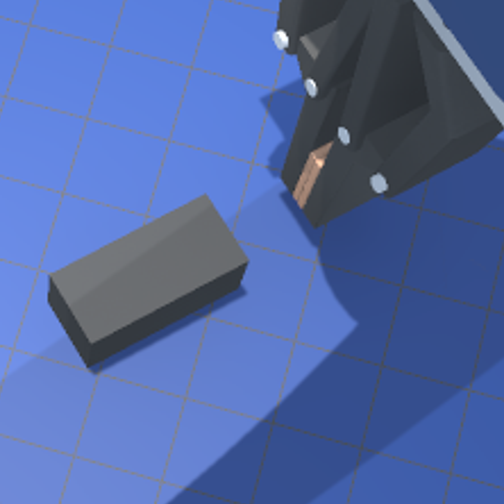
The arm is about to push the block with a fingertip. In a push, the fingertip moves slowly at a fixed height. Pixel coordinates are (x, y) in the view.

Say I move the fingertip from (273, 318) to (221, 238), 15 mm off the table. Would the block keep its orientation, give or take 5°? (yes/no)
no
